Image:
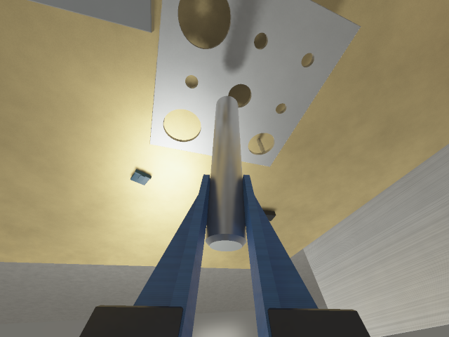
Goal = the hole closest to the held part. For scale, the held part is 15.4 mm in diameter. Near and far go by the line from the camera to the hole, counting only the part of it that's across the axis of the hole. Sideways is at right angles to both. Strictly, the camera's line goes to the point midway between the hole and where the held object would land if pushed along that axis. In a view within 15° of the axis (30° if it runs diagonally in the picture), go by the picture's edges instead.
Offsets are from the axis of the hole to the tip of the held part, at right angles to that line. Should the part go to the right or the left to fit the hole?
It should go to the right.

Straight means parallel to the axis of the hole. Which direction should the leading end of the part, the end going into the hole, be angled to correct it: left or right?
left

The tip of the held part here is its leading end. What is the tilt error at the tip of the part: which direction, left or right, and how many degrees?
Right, 9°

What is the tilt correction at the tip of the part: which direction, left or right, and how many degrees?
Left, 9°

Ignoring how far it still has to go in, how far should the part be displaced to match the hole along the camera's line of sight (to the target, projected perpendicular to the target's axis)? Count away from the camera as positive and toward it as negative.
+7.6 mm

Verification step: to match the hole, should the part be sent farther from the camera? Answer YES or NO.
YES

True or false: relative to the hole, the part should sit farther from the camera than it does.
True

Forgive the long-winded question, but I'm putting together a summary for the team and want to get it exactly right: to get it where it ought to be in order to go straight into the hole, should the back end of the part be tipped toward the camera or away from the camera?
Toward

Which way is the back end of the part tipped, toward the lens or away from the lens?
Away from the lens

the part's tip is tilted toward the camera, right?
yes
